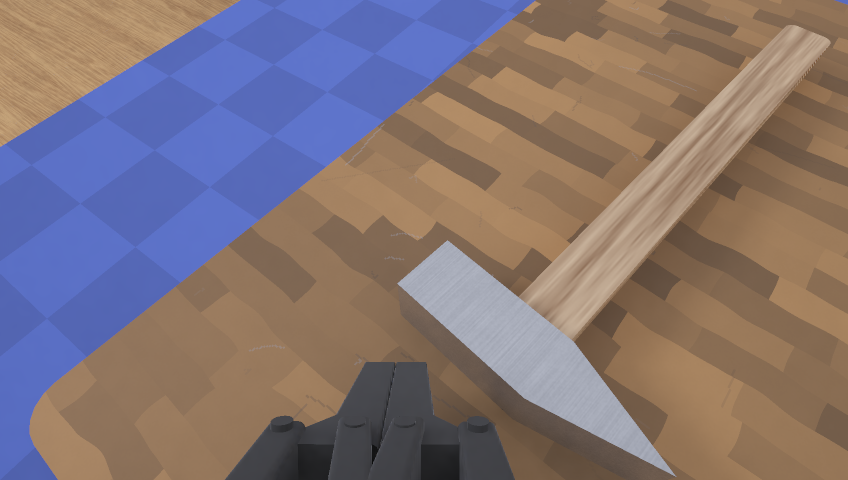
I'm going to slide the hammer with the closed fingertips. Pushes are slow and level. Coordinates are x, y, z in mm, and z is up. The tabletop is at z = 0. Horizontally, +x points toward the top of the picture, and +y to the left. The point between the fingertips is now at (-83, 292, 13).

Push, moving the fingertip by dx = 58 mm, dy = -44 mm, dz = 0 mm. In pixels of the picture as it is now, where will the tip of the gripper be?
(519, 234)

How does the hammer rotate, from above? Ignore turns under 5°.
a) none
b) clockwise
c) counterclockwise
b
